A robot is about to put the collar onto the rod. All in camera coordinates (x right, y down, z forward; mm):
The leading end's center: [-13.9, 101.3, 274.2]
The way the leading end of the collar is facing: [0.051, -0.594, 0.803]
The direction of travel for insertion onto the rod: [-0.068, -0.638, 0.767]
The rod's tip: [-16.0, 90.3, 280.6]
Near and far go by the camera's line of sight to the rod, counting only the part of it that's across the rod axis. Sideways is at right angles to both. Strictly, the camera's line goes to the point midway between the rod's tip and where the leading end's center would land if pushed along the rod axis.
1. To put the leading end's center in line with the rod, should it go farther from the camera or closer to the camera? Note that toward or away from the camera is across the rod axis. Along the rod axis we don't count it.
closer

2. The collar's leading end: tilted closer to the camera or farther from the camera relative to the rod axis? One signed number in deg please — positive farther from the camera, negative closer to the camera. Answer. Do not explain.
+3.1

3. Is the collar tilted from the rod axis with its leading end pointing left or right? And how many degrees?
6.9° right

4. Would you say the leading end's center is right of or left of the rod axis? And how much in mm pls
1.3 mm right
